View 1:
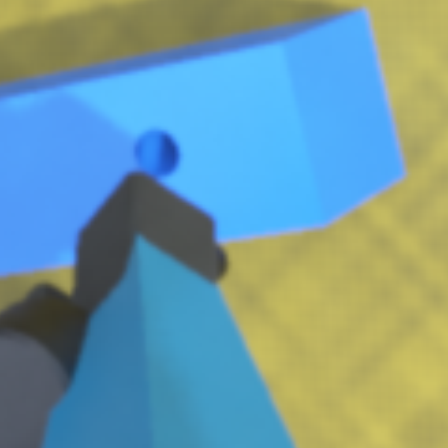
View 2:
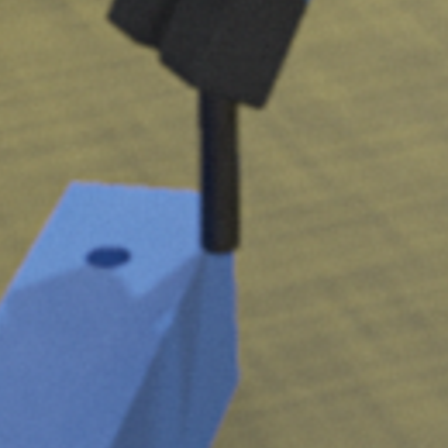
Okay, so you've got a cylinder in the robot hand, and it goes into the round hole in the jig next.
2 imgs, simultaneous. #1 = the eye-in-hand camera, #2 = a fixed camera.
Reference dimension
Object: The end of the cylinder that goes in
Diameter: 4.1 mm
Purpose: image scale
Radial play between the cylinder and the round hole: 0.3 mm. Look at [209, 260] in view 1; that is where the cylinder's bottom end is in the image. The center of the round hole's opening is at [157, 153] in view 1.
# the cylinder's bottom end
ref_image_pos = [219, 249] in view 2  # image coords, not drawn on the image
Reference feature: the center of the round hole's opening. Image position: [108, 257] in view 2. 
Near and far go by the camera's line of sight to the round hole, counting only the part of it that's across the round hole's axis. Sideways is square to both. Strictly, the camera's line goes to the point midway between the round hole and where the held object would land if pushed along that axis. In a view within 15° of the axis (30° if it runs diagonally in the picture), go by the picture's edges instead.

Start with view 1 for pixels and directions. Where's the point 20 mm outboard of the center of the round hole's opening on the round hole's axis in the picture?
[53, 201]

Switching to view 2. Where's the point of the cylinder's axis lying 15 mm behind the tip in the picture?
[218, 102]

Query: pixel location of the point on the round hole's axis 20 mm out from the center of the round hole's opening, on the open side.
[98, 68]

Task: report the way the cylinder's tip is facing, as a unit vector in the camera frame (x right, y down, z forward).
[0.02, 0.98, 0.22]

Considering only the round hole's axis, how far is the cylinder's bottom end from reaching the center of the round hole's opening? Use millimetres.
0.3 mm

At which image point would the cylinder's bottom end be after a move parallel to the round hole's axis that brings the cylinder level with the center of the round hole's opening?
[220, 252]

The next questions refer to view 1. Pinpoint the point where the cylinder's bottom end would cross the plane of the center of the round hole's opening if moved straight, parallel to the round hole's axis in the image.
[210, 259]

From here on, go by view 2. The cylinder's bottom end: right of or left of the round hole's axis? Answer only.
right

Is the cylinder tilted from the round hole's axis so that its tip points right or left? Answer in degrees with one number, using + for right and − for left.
-1.8

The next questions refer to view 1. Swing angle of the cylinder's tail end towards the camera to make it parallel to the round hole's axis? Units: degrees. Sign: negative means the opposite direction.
-5.1

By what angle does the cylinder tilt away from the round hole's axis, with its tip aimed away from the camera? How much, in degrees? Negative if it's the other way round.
5.1

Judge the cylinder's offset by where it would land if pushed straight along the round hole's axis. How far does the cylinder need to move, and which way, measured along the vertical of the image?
10.8 mm toward the top
